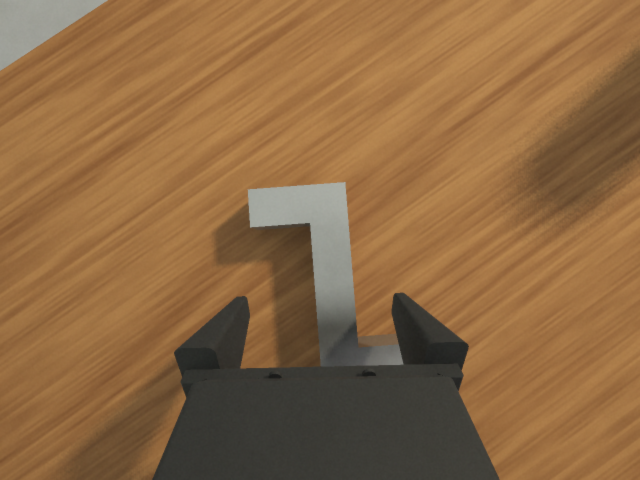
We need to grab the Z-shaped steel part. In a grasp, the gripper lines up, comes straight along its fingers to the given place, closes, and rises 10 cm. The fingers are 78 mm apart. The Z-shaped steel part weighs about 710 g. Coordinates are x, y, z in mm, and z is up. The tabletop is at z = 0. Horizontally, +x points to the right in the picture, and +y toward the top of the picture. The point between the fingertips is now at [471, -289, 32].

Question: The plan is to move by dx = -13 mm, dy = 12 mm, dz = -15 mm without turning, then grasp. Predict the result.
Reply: It's held firmly, and lifts cleanly.
